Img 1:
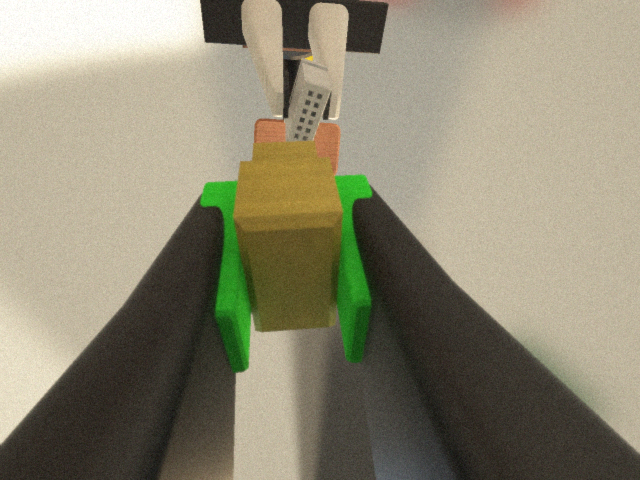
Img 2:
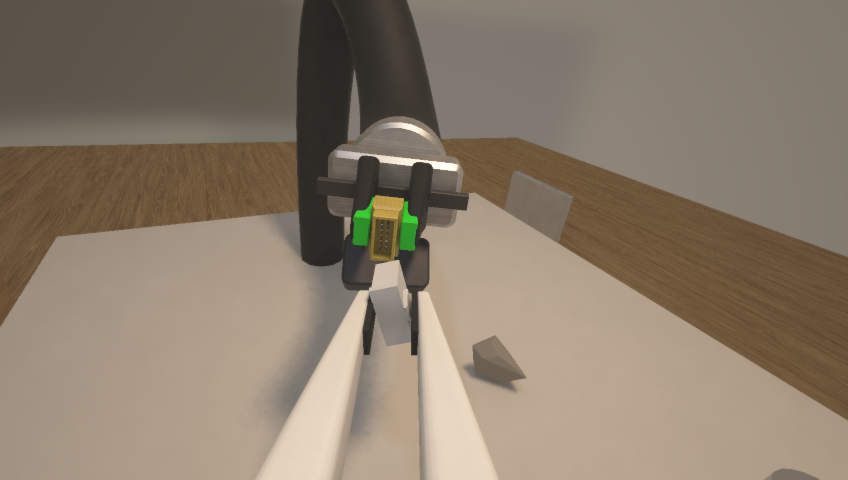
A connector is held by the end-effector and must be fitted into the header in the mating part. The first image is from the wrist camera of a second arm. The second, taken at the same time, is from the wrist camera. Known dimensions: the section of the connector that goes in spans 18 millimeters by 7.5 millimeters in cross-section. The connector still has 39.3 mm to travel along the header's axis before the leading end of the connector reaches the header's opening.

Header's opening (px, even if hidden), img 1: (287, 191)
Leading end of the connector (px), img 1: (307, 117)
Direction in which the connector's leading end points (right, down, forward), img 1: [0.07, 0.68, -0.73]
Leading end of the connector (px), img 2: (394, 285)
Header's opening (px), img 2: (383, 239)
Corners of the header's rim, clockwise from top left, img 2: (375, 218), (394, 220), (390, 259), (373, 257)
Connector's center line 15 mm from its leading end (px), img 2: (392, 313)
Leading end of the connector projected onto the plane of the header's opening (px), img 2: (400, 236)
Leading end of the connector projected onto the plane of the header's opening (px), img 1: (323, 199)
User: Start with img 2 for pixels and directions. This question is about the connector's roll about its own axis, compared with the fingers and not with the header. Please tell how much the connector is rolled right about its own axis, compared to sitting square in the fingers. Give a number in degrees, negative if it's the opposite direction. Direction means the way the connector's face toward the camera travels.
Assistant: -14
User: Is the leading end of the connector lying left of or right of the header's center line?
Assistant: Right
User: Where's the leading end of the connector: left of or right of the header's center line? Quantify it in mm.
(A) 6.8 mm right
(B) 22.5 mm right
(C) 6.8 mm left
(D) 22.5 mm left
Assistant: A
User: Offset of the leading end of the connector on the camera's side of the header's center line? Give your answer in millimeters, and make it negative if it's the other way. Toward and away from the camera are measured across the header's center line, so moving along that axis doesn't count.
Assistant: 2.7
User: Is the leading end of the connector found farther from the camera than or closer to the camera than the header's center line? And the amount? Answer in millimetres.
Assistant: Closer, 2.7 mm
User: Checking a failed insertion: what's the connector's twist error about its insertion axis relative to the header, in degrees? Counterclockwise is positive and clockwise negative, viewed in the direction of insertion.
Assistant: 19°
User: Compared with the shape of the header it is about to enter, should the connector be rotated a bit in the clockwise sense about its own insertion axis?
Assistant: Yes
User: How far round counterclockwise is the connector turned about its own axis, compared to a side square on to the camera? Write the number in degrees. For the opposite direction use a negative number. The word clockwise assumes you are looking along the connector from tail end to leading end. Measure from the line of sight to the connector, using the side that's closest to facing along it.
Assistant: 18
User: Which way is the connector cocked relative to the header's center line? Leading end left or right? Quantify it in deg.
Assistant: Left, 1°
